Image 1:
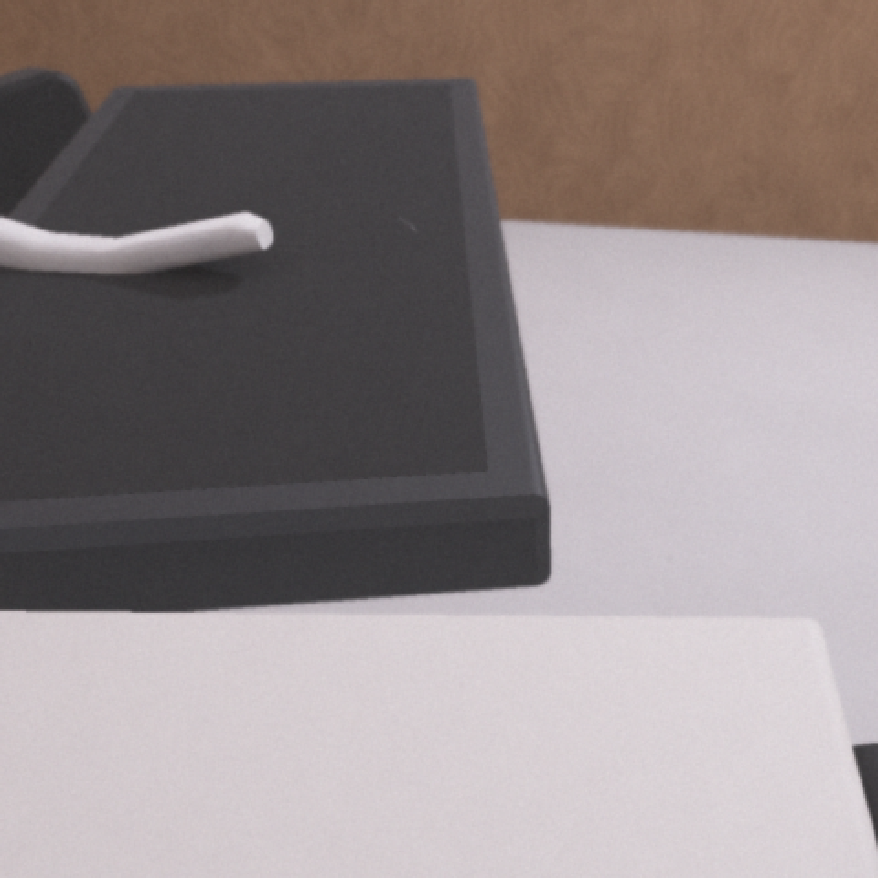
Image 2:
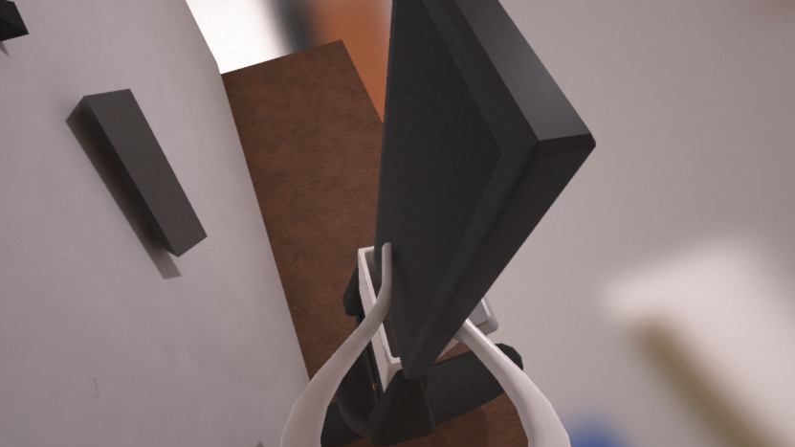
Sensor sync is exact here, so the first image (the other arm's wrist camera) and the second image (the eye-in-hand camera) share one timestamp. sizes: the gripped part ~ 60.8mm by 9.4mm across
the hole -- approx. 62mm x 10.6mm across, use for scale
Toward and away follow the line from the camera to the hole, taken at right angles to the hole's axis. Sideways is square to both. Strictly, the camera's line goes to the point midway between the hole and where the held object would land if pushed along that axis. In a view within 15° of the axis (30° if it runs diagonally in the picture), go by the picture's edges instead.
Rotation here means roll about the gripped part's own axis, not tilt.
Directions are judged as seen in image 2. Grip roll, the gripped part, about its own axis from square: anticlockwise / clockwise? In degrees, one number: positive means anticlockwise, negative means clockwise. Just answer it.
13
